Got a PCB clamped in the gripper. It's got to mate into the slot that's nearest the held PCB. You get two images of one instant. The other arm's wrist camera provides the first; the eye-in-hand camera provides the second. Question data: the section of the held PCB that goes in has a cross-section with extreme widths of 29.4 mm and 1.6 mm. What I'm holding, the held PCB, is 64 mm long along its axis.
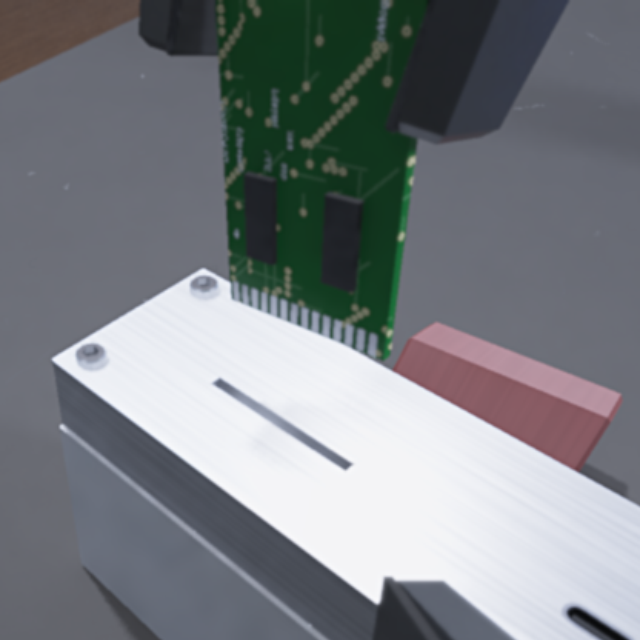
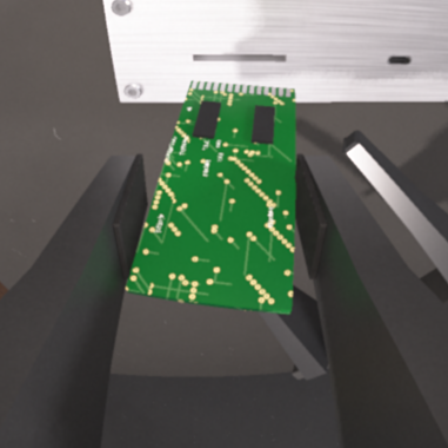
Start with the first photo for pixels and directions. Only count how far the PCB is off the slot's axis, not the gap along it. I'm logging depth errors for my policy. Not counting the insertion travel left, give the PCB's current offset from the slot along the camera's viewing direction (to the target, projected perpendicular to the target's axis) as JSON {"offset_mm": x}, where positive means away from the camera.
{"offset_mm": 2.2}
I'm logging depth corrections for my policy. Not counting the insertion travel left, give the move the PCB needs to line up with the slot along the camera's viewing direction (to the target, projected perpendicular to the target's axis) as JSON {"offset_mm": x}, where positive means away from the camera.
{"offset_mm": -2.2}
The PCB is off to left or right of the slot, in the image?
Right
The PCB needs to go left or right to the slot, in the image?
Left
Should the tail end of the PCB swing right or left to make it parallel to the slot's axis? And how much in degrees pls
7° right
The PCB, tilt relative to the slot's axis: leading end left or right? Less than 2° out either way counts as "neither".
right
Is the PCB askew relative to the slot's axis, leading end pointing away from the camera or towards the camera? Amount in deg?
4° towards
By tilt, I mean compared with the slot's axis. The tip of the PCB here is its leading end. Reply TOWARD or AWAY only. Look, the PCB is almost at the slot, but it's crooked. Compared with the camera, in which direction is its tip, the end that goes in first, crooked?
TOWARD
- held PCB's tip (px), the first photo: [304, 326]
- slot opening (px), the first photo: [278, 421]
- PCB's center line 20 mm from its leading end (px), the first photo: [307, 204]
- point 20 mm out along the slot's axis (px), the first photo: [293, 330]
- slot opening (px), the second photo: [239, 57]
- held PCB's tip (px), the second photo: [242, 86]
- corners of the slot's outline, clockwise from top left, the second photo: [192, 54], [286, 54], [285, 61], [192, 61]
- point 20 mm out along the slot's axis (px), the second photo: [242, 95]
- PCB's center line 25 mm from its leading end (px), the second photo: [232, 150]
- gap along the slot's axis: 19.3 mm
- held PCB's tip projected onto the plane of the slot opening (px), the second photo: [240, 50]
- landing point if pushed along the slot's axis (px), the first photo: [288, 413]
